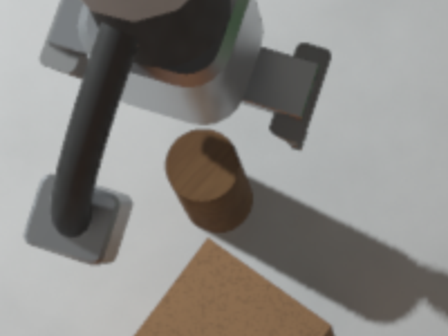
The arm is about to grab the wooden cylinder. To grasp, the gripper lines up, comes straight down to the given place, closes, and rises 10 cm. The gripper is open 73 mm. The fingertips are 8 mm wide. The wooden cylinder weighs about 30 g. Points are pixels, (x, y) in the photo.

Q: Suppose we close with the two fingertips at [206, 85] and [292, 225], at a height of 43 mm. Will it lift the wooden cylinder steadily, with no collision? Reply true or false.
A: false
